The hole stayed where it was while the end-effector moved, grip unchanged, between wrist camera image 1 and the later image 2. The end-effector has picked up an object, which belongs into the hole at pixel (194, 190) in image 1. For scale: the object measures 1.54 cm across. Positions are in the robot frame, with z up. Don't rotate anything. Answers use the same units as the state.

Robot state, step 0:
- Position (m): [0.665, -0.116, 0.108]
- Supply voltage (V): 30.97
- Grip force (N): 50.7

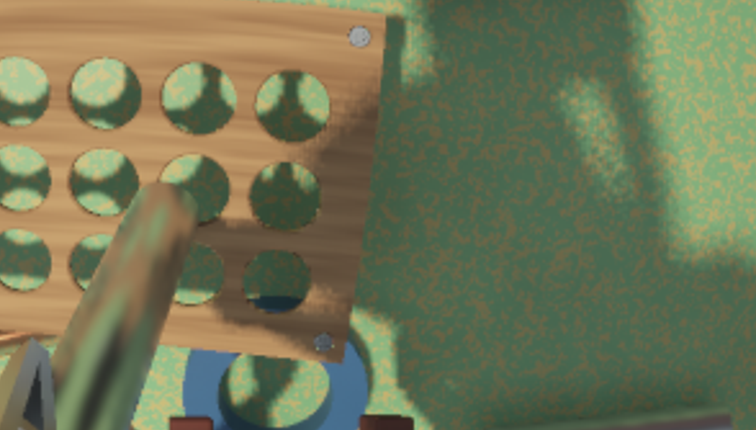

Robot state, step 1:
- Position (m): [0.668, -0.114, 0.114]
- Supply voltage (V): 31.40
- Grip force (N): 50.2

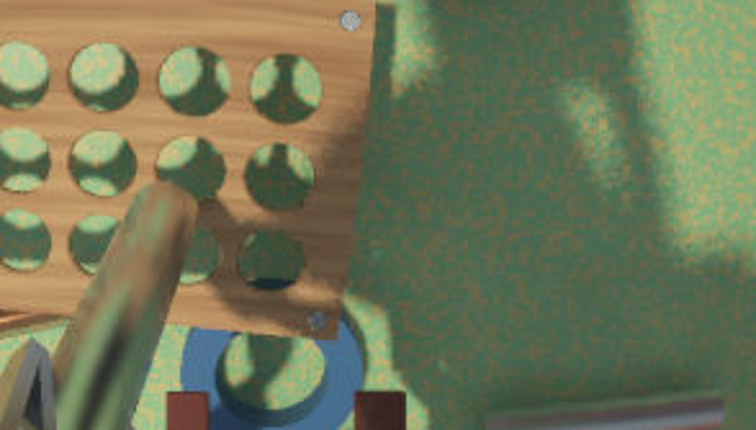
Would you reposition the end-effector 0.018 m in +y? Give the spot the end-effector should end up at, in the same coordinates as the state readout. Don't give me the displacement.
[0.668, -0.096, 0.114]
